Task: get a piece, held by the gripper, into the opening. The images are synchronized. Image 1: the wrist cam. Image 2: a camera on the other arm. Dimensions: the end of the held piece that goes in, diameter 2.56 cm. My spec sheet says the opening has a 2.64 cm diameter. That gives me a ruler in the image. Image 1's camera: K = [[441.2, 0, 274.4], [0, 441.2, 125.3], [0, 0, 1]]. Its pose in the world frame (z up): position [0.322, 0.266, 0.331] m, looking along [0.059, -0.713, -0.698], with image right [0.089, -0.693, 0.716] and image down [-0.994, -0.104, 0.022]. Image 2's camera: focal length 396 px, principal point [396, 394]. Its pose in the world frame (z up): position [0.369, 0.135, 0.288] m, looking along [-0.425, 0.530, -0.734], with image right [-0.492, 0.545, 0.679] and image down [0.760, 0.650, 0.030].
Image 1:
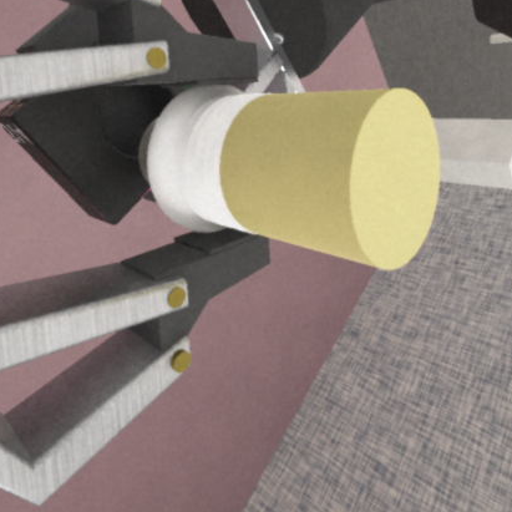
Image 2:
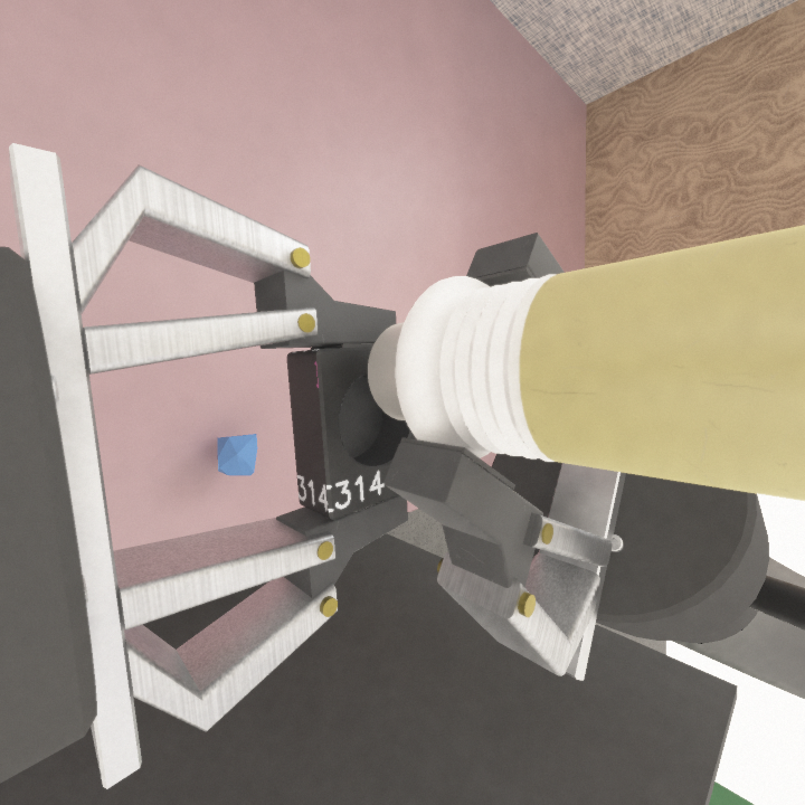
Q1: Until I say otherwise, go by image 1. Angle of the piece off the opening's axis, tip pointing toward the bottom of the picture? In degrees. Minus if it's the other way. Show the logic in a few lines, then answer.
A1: Tip at [174, 152]
50 mm back along its center line: [293, 166]
If it were straight, that would be at [293, 166]
The difference has a component of 0.0 px toward the top of the picture
At about 4.28 px/mm, that's 0.0 / 4.28 = 0.0 mm
Its back end leans asin(0.0 / 50) = 0° that way
Answer: 0
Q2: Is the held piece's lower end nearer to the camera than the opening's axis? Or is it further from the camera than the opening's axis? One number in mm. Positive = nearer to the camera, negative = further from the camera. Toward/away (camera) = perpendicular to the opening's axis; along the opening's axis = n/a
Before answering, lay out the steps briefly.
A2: Image 1: tip at [174, 152], opening at [142, 115]
Image 2: tip at [403, 371], opening at [379, 419]
Let g be the gap along the axis, d the offset away from image 1's camera, and s the offset downward in image 1
s ≈ 11.0 mm
In image 1 it looks 9.5 mm out along the axis: 0.49 g + 0.87 d - 0.07 s = 9.5
In image 2 it looks 4.8 mm out along the axis: 0.65 g - 0.65 d + 0.39 s = 4.8
Solving: g = 8.1 mm, d = 7.3 mm
Answer: -7.3
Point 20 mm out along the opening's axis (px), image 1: [178, 115]
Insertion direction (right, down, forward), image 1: [-0.72, -0.02, 0.70]
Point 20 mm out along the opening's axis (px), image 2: [432, 425]
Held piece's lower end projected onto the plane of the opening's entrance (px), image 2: [383, 372]
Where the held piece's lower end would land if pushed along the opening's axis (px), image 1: [160, 151]
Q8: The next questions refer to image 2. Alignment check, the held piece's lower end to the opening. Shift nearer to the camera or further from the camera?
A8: Nearer
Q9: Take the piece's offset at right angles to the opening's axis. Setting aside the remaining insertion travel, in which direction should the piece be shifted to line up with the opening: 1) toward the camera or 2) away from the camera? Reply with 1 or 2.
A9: 1
